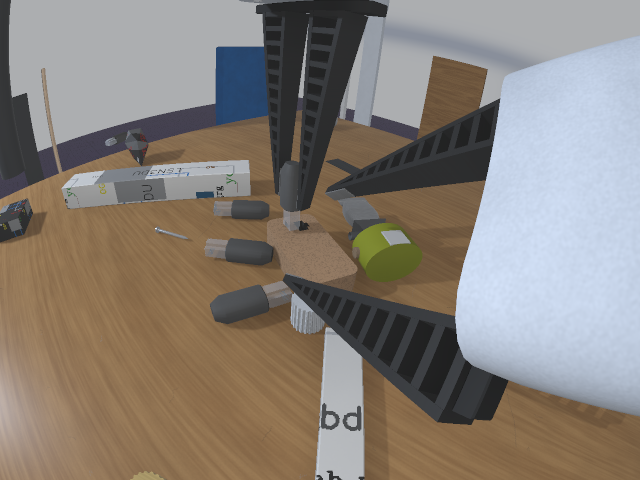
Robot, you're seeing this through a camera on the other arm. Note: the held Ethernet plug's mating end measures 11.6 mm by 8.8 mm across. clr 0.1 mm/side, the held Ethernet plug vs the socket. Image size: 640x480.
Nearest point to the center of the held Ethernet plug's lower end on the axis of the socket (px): [301, 223]
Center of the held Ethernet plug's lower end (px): [290, 226]
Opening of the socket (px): [300, 225]
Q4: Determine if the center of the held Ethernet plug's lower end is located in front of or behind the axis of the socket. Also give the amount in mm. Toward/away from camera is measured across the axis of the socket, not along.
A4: 4.3 mm in front
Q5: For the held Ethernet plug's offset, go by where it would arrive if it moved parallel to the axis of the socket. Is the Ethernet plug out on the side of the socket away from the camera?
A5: No
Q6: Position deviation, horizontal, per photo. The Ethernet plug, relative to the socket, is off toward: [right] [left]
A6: Left
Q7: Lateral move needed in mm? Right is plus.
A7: 6.9 mm
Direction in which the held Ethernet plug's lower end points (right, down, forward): [-0.06, 0.86, 0.50]
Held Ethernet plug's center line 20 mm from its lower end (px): [291, 199]
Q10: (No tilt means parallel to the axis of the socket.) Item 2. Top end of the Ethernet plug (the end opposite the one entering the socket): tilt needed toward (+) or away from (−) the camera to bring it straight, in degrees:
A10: 4°
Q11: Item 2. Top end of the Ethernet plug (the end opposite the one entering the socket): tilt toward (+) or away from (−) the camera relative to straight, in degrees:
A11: -4°
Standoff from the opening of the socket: 1.5 mm
